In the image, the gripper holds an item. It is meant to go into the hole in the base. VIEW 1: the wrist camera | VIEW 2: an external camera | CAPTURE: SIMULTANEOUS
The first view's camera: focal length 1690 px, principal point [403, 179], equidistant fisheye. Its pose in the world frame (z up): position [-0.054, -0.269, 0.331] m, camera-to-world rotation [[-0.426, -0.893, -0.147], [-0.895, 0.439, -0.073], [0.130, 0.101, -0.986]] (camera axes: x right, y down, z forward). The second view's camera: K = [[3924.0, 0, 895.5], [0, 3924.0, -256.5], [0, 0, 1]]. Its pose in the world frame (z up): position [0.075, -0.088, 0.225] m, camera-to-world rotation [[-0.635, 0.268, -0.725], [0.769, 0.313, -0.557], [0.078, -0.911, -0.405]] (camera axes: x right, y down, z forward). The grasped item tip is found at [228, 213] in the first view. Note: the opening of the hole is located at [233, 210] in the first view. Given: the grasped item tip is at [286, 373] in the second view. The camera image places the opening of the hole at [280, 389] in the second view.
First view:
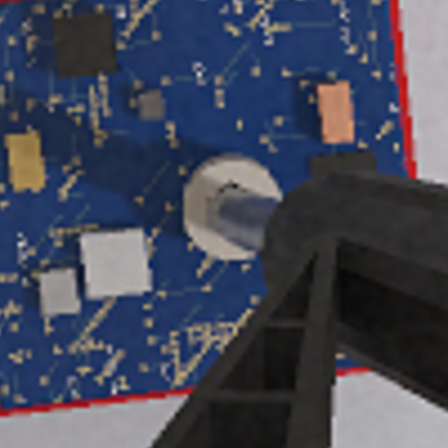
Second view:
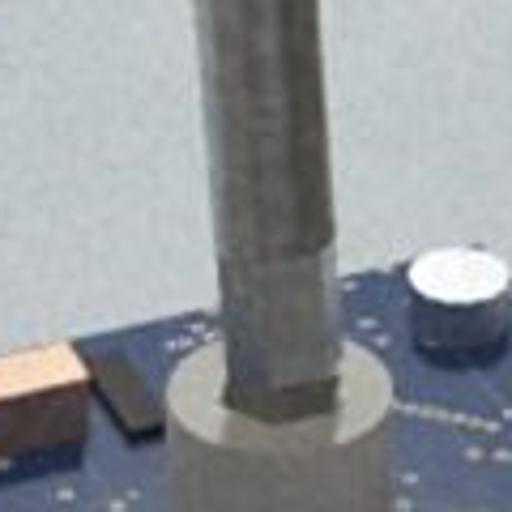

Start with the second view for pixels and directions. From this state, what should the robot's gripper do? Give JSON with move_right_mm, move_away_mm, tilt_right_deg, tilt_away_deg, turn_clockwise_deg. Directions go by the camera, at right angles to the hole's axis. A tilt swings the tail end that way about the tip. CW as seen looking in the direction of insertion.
{"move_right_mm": -0.4, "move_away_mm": 0.7, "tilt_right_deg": 5, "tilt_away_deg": -11, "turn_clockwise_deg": -6}
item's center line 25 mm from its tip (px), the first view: [270, 228]
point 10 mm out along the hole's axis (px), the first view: [235, 218]
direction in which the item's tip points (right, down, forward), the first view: [-0.33, -0.07, 0.94]
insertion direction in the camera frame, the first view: [-0.13, -0.10, 0.99]
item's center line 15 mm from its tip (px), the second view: [269, 172]
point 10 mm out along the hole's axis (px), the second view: [282, 268]
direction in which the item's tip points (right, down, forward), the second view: [0.04, 0.97, 0.24]
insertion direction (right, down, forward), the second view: [-0.08, 0.91, 0.40]
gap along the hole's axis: 0.2 cm
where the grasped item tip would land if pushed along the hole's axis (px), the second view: [285, 395]
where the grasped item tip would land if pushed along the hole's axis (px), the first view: [228, 211]
